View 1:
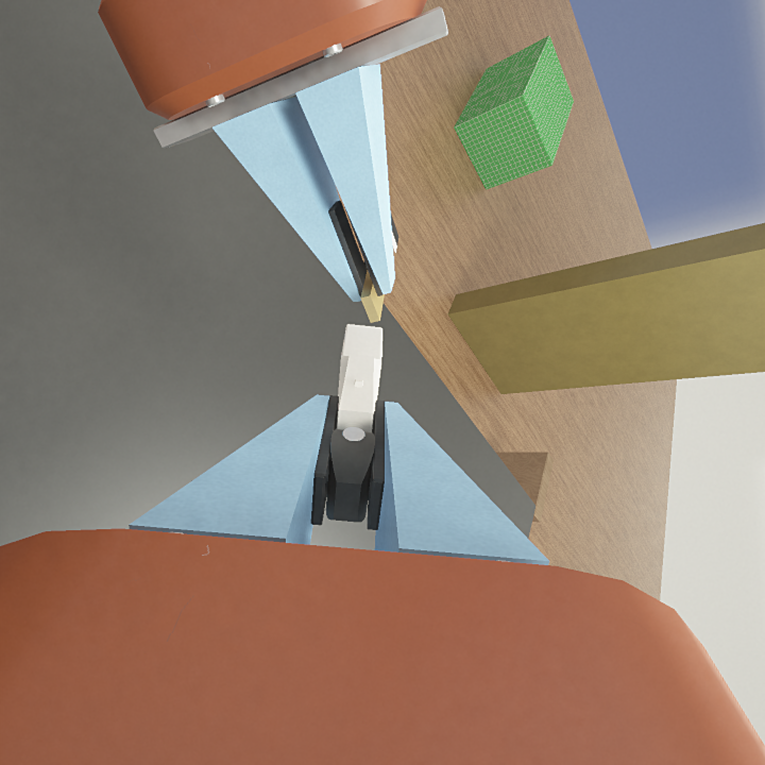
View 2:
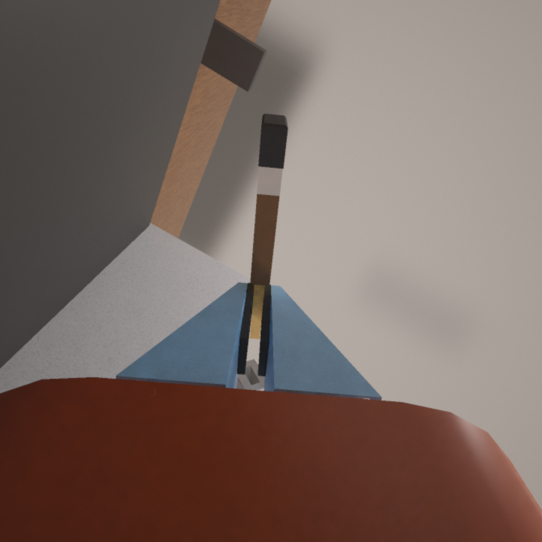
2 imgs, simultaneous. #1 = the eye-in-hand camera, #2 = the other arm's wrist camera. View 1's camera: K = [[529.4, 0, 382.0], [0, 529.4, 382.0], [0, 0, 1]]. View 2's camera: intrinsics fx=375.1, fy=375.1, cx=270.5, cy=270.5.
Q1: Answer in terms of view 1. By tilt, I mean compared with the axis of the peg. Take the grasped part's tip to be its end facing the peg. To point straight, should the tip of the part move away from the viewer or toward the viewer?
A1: toward

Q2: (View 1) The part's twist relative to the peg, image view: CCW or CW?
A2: CW

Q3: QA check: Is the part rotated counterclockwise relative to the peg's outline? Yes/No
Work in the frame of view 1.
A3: No

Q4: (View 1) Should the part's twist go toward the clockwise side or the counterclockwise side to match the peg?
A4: counterclockwise

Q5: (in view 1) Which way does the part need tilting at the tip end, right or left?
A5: Right

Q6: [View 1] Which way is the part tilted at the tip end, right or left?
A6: Left
